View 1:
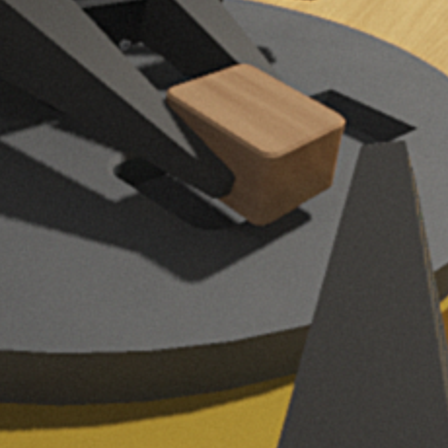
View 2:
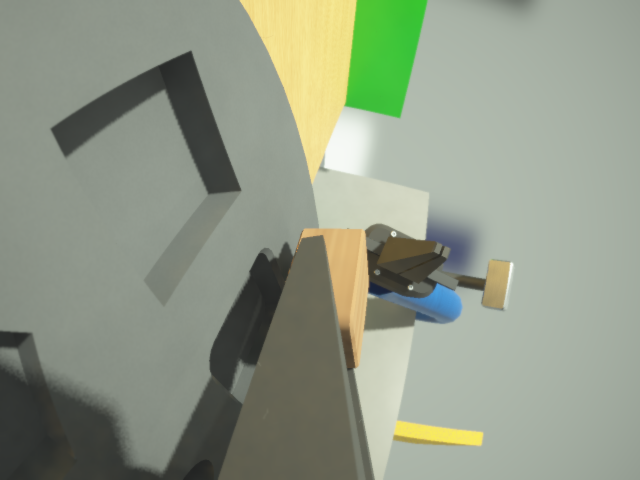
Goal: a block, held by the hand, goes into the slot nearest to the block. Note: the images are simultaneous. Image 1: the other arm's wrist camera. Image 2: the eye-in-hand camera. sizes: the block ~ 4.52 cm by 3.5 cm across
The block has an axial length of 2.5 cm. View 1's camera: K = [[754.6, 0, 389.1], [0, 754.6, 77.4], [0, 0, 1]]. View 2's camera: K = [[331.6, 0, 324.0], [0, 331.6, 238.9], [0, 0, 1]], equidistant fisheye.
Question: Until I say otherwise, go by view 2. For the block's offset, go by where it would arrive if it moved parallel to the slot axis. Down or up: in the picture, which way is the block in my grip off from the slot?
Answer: up

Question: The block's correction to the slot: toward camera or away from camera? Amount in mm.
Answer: Toward camera, 11 mm.

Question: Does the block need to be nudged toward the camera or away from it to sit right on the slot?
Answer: Toward it

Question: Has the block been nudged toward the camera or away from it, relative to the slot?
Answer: Away from it

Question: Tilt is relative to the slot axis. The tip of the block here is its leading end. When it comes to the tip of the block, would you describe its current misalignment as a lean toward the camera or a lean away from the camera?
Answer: Toward

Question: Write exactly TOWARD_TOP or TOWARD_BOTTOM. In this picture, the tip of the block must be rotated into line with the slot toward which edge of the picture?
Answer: TOWARD_TOP

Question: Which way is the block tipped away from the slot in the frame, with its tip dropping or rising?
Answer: dropping
